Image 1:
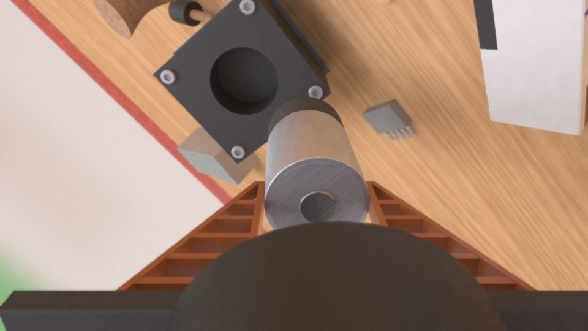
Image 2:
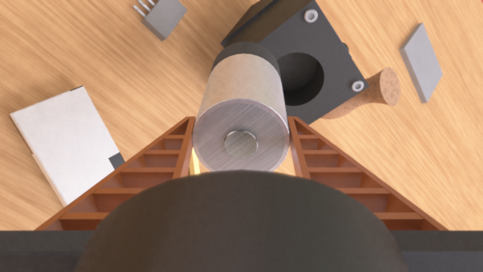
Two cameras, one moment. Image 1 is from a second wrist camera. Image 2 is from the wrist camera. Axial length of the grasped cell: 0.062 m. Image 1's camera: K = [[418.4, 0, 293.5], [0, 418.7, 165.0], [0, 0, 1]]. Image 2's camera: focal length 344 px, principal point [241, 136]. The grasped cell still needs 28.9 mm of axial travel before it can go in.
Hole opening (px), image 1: [244, 82]
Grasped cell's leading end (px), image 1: [305, 132]
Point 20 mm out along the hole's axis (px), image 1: [239, 93]
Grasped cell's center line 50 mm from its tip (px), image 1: [314, 188]
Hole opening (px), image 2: [295, 80]
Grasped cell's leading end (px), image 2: [245, 75]
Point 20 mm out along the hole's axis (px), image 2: [300, 95]
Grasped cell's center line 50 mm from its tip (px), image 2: [241, 126]
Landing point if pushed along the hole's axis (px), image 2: [245, 55]
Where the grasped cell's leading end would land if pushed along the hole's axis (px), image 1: [304, 112]

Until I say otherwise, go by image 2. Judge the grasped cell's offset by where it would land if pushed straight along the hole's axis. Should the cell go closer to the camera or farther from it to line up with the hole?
Farther

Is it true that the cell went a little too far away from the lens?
No

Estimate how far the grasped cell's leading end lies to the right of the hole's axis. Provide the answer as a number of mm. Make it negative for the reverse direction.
-25.2

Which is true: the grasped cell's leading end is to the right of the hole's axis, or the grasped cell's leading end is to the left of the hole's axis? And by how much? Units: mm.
Left, 25.2 mm

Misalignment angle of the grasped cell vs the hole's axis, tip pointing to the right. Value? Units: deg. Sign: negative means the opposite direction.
2

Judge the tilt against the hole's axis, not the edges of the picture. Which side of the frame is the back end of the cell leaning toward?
Left

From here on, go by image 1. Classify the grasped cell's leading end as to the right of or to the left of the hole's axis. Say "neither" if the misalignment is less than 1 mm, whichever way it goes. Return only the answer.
Right

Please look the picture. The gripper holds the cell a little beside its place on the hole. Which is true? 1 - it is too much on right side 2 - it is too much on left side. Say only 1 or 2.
1
